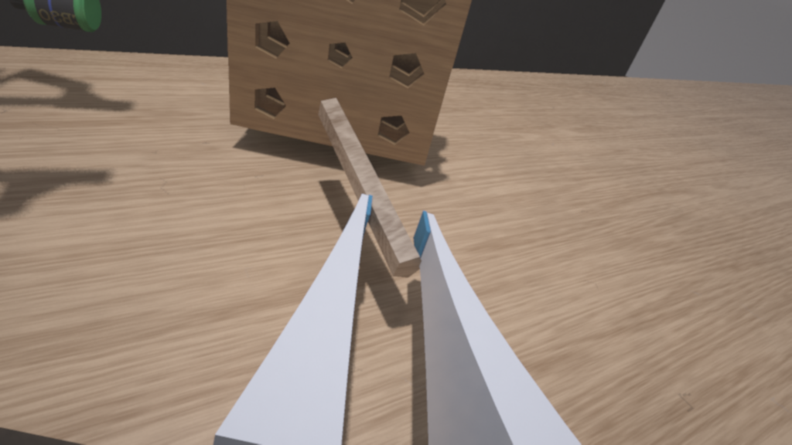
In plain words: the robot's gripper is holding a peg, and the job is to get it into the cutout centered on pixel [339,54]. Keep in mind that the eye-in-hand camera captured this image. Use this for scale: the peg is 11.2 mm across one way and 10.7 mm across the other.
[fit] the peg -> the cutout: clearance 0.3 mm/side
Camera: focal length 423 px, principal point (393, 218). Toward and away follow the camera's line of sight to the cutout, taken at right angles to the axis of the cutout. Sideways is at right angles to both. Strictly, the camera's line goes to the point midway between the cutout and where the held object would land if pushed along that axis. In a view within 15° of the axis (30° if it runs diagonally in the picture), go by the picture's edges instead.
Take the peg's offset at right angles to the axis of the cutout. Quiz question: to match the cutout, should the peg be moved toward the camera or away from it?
Toward it
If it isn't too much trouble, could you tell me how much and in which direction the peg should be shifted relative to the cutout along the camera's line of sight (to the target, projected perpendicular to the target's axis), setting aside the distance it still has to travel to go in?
19 mm toward the camera
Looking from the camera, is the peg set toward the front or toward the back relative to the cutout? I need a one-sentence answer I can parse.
It is set toward the back.
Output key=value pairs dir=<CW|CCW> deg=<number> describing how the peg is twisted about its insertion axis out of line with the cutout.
dir=CW deg=5
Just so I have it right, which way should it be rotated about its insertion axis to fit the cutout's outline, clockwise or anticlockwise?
Anticlockwise
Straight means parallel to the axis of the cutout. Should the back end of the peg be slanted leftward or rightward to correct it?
It should be slanted leftward.
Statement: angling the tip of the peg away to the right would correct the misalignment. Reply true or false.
true
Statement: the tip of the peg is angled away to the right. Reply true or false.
false
